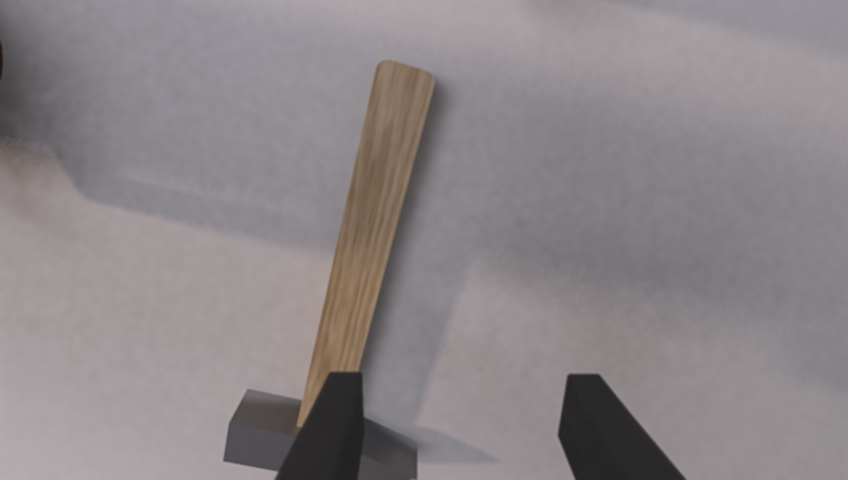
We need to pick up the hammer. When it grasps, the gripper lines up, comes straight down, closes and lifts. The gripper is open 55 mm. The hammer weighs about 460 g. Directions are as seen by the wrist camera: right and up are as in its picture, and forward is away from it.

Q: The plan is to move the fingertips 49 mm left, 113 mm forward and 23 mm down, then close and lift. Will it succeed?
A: Yes

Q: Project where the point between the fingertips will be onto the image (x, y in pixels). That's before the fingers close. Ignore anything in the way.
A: [353, 368]

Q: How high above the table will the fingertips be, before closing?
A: 5 mm
